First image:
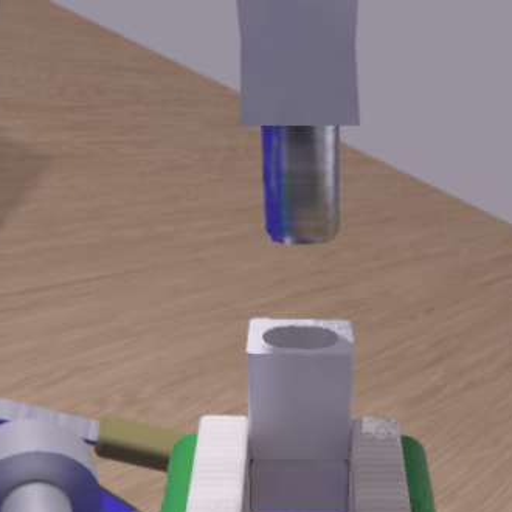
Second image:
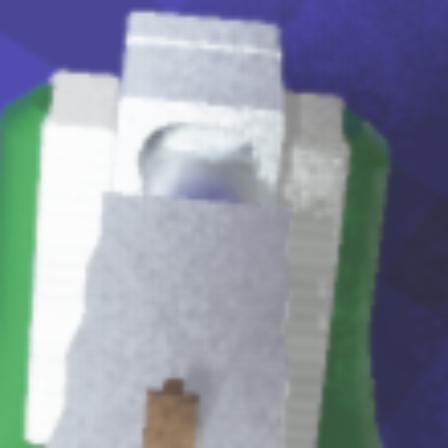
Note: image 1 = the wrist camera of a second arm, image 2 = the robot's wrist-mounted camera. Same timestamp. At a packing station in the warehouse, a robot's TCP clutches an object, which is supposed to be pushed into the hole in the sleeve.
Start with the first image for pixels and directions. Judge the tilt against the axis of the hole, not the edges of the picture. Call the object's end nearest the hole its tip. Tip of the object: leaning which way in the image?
Right
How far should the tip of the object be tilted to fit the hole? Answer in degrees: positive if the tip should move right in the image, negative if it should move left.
-2°
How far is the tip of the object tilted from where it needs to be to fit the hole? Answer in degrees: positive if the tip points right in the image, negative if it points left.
+2°
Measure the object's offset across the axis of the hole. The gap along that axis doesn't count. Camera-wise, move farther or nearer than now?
Nearer
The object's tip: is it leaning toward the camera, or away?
toward
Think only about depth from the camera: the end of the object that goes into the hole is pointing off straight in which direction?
Toward the camera
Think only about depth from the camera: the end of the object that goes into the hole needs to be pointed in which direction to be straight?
Away from the camera
